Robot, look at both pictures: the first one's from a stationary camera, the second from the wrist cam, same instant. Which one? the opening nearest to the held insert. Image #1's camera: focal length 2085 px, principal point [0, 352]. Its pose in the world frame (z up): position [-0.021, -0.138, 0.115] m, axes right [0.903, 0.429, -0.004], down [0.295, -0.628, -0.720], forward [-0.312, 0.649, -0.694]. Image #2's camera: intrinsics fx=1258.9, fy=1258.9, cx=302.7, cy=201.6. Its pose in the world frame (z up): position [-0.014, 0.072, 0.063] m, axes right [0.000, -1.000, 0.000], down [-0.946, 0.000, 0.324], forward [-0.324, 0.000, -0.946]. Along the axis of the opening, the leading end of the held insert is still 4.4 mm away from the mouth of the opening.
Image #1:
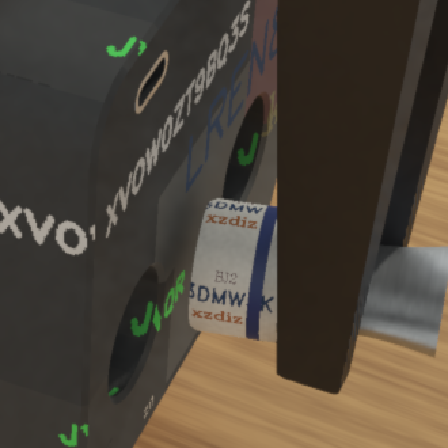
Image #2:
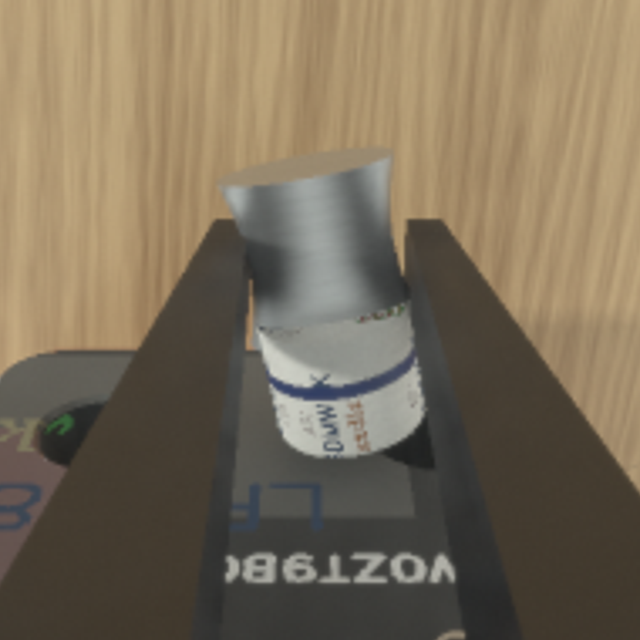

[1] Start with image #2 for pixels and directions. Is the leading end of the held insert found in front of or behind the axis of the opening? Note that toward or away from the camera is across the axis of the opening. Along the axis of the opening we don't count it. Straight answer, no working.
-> In front
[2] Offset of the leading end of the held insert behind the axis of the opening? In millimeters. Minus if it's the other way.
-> -5.9
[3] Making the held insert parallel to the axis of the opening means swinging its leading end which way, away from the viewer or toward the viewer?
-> Toward
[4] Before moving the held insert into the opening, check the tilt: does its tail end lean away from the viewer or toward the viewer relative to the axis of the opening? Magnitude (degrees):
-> Toward, 2°
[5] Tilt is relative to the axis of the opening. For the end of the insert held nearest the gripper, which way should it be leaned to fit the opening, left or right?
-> right
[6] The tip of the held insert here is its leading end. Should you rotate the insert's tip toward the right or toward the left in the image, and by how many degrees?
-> Toward the left, 10°
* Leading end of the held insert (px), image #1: [201, 263]
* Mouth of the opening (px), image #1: [137, 333]
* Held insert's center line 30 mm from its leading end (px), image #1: [422, 297]
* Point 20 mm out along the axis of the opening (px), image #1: [276, 377]
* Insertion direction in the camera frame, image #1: [-0.90, -0.30, 0.31]
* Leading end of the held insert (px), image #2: [353, 417]
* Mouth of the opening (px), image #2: [442, 429]
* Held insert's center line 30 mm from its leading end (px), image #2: [309, 190]
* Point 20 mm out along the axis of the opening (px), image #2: [448, 284]
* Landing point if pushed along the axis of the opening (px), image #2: [352, 449]
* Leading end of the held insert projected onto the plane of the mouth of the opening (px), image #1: [171, 254]
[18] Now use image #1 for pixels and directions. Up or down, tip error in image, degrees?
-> Down 8°
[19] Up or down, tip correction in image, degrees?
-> Up 8°
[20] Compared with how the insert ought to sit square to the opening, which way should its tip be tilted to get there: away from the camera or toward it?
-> Away from the camera
